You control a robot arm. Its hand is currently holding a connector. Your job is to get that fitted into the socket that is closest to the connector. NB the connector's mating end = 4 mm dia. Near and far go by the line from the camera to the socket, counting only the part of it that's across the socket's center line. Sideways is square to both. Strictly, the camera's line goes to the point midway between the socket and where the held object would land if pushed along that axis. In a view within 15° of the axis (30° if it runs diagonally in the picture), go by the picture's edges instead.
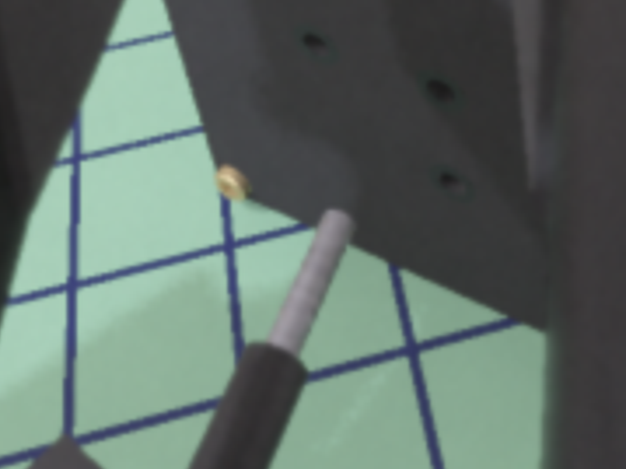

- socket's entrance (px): (440, 91)
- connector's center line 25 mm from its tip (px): (247, 427)
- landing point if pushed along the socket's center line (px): (435, 76)
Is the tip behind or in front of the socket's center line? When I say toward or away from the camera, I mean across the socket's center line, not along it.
in front
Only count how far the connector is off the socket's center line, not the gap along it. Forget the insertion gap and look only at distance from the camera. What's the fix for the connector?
Move it away from the camera.
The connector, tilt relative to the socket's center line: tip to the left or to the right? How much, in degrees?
left, 9 degrees
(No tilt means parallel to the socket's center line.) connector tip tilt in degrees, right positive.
-9
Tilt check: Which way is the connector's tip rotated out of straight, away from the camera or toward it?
The tip is rotated 4° away from the camera.
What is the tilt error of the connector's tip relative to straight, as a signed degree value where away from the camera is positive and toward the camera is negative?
+4°
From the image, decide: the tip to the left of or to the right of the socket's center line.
left
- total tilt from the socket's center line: 10 degrees
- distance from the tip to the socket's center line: 3 mm
